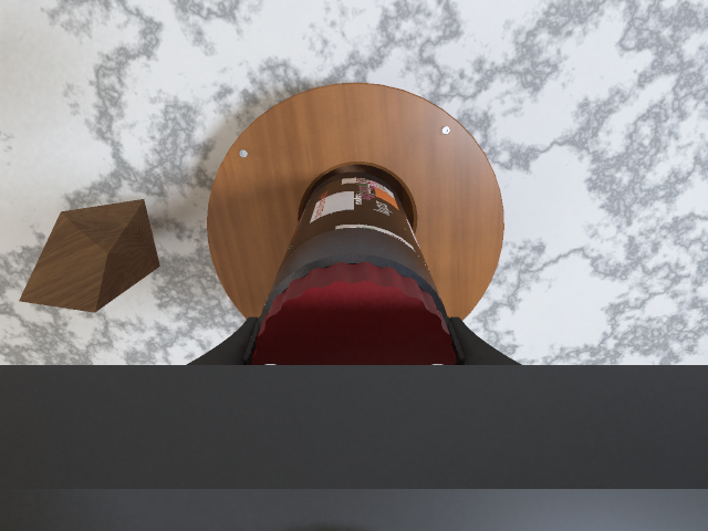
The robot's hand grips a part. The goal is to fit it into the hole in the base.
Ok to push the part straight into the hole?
Yes. It's lined up and straight, so guide it straight in.
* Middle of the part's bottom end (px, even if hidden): (353,221)
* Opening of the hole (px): (357,222)
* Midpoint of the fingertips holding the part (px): (353,327)
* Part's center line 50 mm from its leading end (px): (353,252)
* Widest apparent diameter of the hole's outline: 113 px
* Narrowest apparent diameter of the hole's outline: 108 px
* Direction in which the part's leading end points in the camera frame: [0.00, -0.40, 0.92]
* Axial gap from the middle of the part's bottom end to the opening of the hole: 0 mm
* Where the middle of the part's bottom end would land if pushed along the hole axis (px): (353,221)
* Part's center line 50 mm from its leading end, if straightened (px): (353,251)
